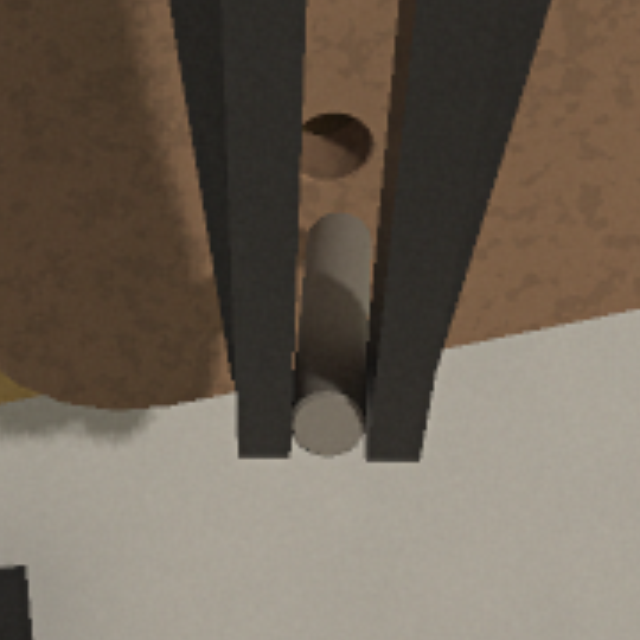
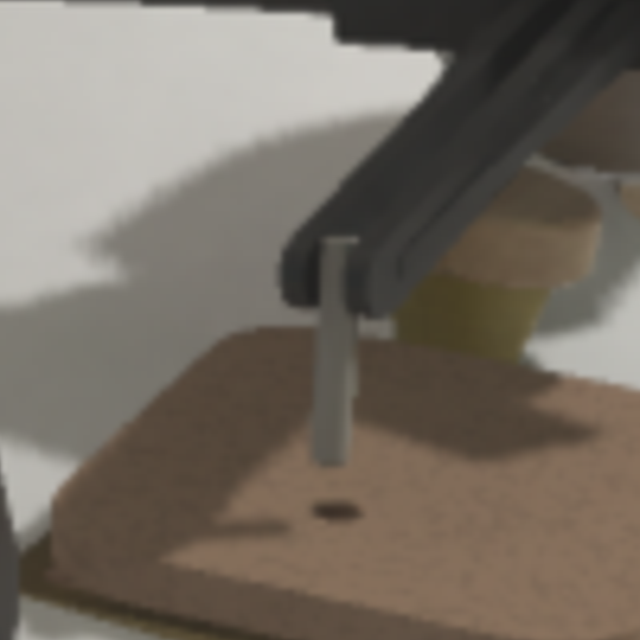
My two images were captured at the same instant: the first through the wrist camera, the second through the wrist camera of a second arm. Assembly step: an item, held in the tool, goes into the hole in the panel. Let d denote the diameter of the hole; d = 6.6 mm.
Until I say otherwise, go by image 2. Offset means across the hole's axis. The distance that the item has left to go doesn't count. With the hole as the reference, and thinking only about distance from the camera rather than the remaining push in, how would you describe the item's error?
Closer to the camera than the target

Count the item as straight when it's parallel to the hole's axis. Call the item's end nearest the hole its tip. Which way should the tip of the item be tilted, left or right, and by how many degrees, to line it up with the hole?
Left, 2 degrees

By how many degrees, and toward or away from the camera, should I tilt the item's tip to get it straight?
15 degrees, away from the camera.

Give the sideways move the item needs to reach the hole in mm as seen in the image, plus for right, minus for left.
+1.5 mm

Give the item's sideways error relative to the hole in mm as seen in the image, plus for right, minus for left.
-1.5 mm

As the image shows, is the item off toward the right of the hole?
No
